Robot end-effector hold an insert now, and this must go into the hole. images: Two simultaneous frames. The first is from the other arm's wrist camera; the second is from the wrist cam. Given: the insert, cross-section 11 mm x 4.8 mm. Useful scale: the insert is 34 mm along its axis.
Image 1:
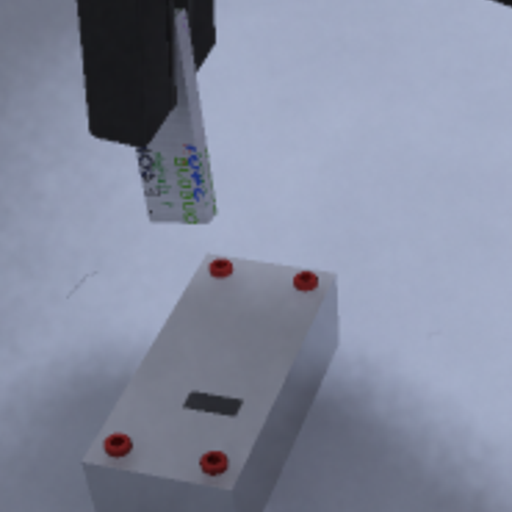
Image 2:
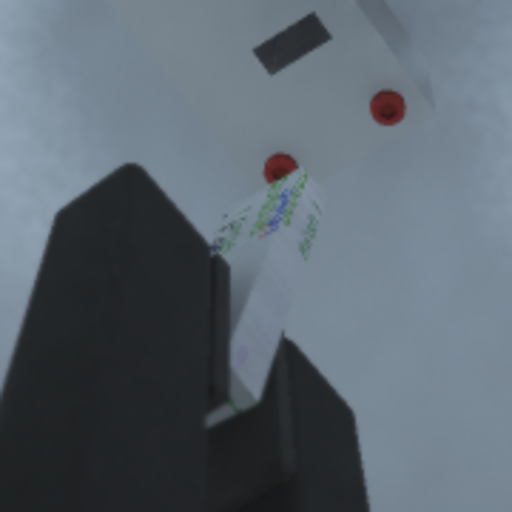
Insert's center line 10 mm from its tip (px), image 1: (174, 162)
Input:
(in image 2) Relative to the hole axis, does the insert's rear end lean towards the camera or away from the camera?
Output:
Towards
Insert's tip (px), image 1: (183, 217)
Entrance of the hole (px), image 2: (292, 44)
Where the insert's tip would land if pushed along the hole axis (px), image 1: (212, 403)
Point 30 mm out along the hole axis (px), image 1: (194, 281)
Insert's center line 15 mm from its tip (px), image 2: (244, 277)
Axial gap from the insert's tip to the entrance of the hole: 44 mm
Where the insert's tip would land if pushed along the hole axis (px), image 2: (290, 44)
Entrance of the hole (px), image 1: (213, 403)
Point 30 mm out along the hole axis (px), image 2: (283, 143)
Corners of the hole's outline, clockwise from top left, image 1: (191, 390), (244, 400), (235, 417), (181, 407)
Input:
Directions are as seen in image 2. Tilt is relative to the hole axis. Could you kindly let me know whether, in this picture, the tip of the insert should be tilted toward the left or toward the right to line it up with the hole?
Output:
The tip should be tilted toward the left.
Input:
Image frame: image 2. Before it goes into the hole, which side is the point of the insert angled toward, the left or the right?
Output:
It's angled toward the right.
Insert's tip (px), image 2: (276, 205)
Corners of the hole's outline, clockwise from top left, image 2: (251, 50), (313, 11), (333, 38), (270, 76)
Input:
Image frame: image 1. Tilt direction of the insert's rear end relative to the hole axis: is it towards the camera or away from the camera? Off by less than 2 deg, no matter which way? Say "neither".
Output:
Away
